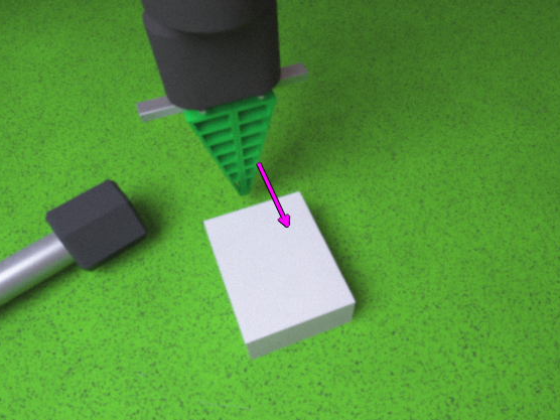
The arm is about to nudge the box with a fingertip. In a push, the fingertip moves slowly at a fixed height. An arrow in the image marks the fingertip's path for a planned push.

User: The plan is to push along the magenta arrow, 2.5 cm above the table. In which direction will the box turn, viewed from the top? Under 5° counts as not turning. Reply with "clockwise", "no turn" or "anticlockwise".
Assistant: clockwise
